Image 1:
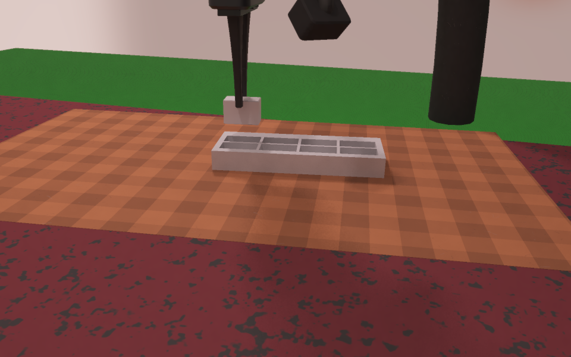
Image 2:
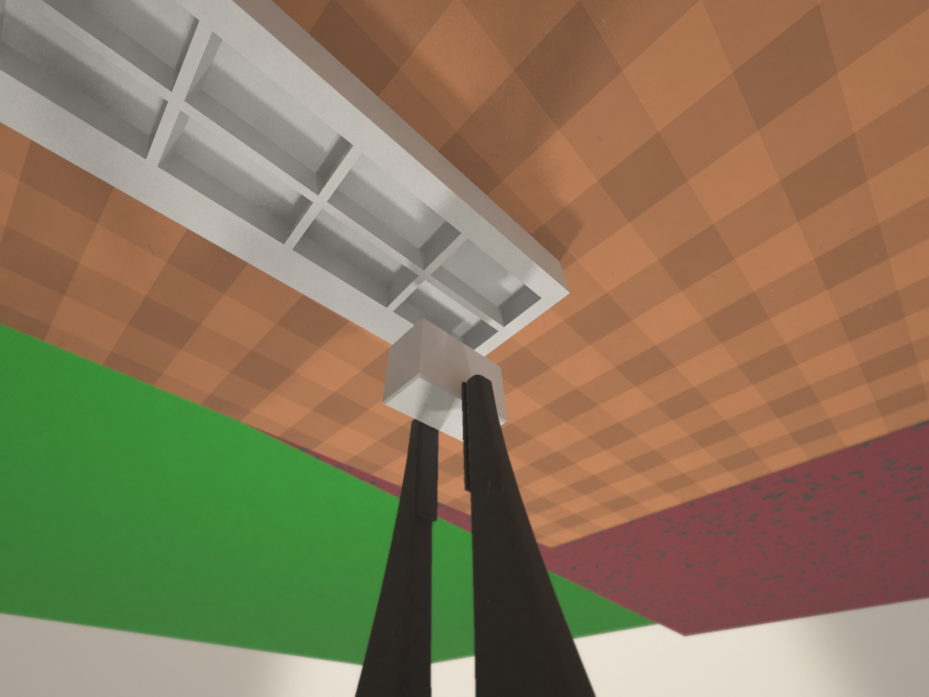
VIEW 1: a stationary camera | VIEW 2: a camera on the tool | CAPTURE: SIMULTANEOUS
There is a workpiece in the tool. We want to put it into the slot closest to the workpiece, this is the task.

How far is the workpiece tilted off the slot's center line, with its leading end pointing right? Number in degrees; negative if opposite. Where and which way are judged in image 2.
0
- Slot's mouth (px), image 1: [242, 139]
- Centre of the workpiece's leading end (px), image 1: [242, 122]
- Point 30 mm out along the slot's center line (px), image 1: [242, 113]
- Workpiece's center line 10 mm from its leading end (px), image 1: [242, 113]
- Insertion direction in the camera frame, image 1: [-0.02, 0.92, 0.39]
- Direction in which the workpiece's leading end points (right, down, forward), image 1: [-0.02, 0.92, 0.39]
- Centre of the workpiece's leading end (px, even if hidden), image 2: [446, 356]
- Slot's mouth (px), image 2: [447, 321]
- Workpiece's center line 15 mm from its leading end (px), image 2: [446, 386]
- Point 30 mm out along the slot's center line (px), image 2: [447, 376]
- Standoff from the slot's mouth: 19.7 mm
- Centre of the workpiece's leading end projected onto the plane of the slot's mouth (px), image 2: [446, 321]
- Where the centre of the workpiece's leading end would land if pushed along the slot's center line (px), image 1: [243, 139]
